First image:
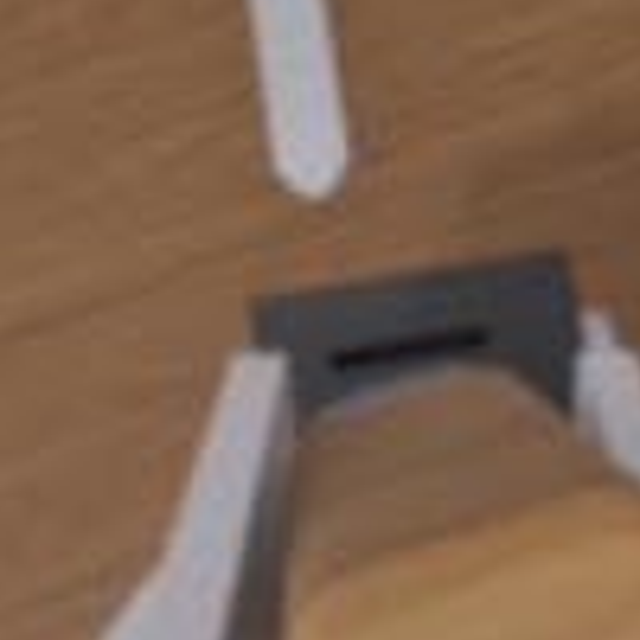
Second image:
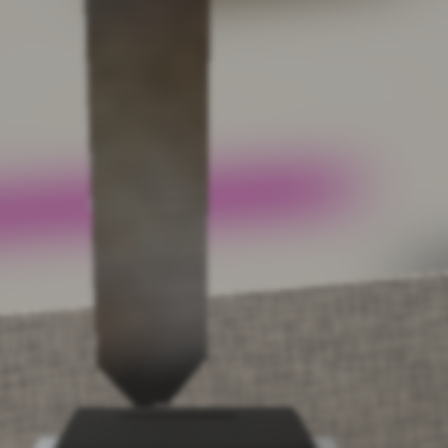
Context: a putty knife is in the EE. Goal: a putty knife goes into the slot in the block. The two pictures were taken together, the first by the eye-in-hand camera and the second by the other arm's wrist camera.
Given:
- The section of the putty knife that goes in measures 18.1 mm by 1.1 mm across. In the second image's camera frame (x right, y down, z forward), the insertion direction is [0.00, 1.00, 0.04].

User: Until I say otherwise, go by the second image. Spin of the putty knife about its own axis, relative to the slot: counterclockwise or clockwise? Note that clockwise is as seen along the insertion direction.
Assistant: Counterclockwise
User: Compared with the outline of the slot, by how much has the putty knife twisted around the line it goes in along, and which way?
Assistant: Anticlockwise, 9.6°.
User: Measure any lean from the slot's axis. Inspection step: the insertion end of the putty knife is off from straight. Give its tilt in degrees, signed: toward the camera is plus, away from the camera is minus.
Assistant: -17.0°
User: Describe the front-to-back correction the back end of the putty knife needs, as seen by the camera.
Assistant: Leaning away from the camera
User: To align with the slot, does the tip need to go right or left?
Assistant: Right
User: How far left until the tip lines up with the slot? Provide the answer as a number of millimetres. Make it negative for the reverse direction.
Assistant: -4.3
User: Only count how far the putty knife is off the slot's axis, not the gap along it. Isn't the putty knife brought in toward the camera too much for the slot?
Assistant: Yes
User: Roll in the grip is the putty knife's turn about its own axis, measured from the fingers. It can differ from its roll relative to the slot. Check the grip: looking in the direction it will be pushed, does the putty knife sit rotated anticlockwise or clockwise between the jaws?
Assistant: It sits rotated anticlockwise between the jaws.
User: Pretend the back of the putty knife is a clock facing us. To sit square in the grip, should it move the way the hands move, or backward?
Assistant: It should move the way the hands move, 18.1°.
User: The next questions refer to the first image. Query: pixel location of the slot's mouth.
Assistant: (410, 348)
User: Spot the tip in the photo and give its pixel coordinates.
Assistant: (382, 388)
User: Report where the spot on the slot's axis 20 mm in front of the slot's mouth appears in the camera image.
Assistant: (411, 309)
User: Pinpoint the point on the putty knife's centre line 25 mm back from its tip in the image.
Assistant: (392, 409)
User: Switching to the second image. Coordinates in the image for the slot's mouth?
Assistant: (177, 415)
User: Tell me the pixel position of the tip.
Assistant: (152, 405)
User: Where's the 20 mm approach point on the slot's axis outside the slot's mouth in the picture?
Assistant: (177, 298)
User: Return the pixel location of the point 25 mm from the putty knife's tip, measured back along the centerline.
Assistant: (150, 262)
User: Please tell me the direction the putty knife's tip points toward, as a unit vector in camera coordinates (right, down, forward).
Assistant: [0.00, 0.94, 0.33]
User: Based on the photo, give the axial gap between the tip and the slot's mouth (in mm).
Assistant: 2.7
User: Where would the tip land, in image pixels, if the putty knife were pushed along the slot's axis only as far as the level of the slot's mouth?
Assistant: (152, 421)
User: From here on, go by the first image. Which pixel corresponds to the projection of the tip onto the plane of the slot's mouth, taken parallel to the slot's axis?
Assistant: (382, 392)
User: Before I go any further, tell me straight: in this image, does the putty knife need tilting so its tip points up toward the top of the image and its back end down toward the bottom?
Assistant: No
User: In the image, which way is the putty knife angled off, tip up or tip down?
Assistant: Tip up
